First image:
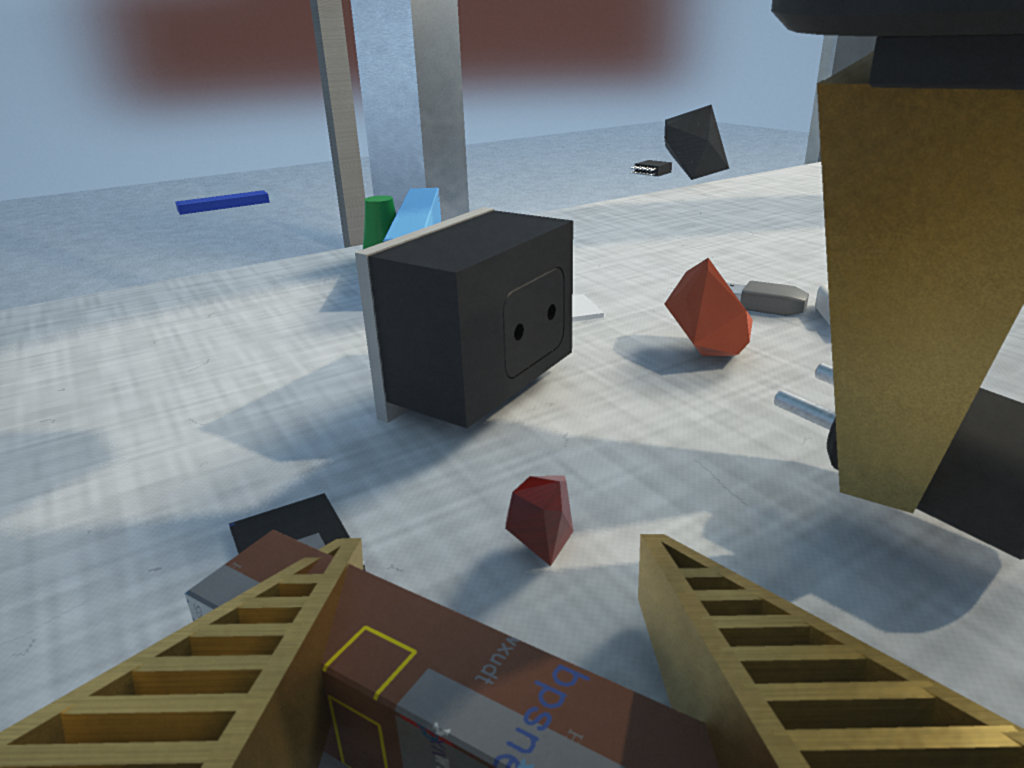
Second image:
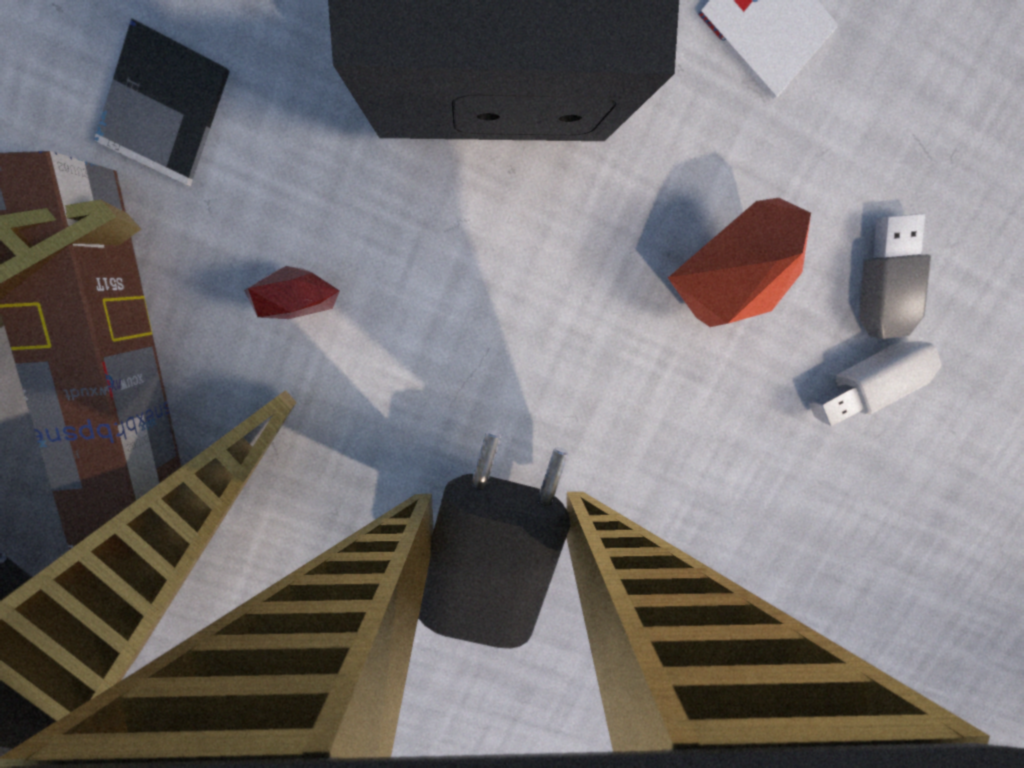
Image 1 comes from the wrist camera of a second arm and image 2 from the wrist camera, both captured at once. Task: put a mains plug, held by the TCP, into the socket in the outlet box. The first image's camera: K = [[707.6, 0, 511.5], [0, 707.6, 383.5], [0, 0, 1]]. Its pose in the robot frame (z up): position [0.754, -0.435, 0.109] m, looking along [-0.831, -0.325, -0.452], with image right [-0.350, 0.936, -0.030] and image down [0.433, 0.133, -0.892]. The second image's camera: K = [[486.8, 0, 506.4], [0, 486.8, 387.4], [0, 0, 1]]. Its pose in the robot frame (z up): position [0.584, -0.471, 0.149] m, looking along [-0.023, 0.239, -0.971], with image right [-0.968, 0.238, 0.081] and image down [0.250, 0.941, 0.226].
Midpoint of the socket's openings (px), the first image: (535, 321)
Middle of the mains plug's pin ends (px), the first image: (798, 383)
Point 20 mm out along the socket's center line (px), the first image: (592, 334)
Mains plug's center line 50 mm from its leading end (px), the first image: (1017, 475)
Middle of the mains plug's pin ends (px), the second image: (527, 441)
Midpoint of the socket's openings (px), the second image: (529, 117)
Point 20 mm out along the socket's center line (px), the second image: (529, 209)
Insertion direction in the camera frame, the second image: [-0.01, -0.97, -0.23]
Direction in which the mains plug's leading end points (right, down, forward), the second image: [0.27, -0.93, -0.26]
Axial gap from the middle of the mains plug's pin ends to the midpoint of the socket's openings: 79.0 mm
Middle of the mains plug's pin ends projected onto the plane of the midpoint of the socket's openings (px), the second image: (528, 119)
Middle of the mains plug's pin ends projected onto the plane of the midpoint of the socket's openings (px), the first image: (535, 324)

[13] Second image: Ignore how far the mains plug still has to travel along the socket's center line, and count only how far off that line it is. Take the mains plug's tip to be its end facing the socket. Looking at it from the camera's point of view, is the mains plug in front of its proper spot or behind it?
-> behind

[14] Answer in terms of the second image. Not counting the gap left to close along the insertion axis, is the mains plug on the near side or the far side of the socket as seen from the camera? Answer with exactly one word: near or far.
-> far

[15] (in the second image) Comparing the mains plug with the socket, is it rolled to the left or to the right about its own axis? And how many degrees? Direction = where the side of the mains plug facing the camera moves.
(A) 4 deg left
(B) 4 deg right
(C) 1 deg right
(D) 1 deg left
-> A

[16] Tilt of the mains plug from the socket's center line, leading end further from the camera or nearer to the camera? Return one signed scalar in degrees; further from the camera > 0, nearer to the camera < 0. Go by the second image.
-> -2

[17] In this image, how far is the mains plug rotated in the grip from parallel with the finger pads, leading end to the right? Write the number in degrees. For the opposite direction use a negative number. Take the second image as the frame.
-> 16

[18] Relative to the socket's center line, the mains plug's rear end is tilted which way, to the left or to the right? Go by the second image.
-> Left
